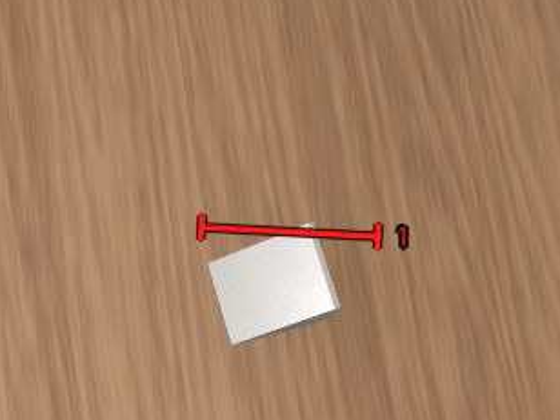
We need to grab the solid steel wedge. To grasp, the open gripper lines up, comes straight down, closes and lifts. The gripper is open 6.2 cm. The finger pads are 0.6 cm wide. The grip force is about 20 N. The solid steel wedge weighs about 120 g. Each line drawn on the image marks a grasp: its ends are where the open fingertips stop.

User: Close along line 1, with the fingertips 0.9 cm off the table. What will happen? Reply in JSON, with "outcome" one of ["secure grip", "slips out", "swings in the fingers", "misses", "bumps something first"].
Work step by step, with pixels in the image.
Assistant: Open fingertips: [201, 227] and [377, 236]
Way in: clear.
The fingers overlap it by 1.4 cm from their tips.
They meet a corner or a slope.
That's too steep for friction to hold.
Answer: {"outcome": "slips out"}
